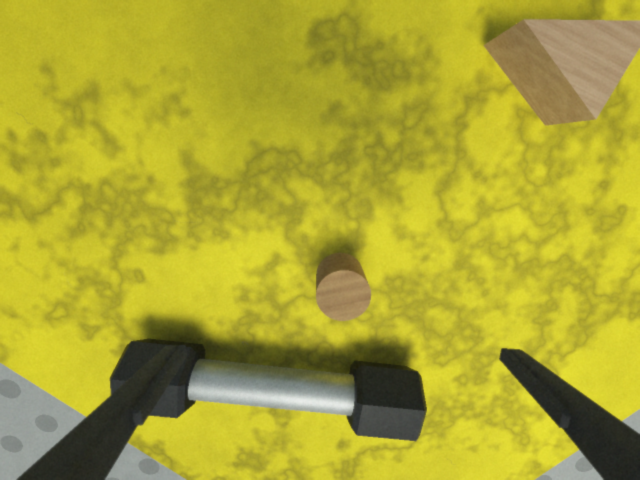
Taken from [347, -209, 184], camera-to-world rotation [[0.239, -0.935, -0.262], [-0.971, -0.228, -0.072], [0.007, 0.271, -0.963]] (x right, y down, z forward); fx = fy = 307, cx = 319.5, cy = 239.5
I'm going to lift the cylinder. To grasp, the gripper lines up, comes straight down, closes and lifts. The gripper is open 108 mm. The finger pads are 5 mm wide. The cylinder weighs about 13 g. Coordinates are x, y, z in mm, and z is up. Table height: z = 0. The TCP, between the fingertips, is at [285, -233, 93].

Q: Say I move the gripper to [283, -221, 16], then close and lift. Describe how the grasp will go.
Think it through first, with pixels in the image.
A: Open fingertips: [220, 268] and [404, 270]
Their height above the table: 16 mm
Way in: clear.
The fingers overlap it by 15 mm from their tips.
They only catch its edge, so the first finger pushes it aside.
Answer: A finger catches its edge, and pushes it aside.

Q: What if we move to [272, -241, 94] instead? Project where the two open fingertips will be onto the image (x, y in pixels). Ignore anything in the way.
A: [203, 387] and [506, 389]

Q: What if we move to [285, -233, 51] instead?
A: [222, 296] and [449, 298]

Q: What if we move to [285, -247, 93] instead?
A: [226, 358] and [535, 361]

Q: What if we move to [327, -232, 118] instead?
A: [158, 264] and [627, 270]

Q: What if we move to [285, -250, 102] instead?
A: [227, 379] and [564, 382]

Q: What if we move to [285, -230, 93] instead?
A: [176, 348] and [490, 351]

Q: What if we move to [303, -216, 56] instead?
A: [187, 256] and [433, 259]
